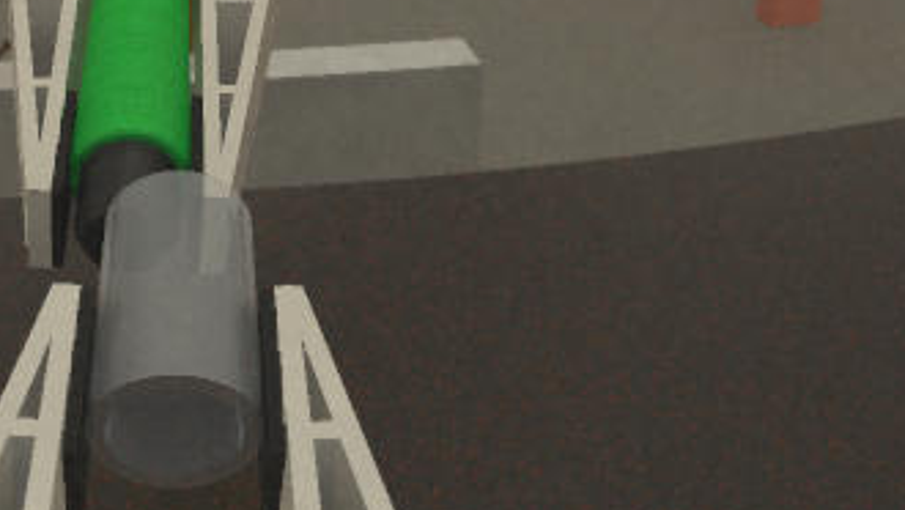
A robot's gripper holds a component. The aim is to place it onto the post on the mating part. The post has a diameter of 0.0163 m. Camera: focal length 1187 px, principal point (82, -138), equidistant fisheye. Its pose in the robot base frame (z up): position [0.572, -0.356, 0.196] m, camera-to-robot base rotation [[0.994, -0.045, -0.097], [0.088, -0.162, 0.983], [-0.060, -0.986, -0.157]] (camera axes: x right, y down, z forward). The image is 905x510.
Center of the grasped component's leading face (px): (178, 227)
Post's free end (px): (125, 242)
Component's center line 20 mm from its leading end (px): (176, 320)
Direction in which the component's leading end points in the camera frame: [0.08, -0.37, 0.93]
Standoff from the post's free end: 1 mm
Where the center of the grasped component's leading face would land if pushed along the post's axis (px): (178, 223)

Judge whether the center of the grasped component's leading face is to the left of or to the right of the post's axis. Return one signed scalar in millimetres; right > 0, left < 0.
8

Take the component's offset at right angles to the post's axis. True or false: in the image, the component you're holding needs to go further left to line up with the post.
True

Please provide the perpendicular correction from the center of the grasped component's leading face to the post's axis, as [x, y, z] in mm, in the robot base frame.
[-8.0, 0.8, -3.4]

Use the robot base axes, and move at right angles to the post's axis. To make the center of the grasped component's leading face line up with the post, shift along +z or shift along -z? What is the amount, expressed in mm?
3 mm -z

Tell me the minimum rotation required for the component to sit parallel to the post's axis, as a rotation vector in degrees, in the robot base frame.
[0, 0, 0]

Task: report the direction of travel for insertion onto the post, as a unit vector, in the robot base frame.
[0.00, 0.98, 0.21]

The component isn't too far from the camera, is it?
No, it isn't.

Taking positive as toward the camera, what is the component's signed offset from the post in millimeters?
+4 mm

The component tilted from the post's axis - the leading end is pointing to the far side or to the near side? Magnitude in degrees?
0°

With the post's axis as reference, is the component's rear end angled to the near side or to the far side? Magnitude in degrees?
0°

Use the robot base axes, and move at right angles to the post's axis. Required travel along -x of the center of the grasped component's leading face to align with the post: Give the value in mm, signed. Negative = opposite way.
8
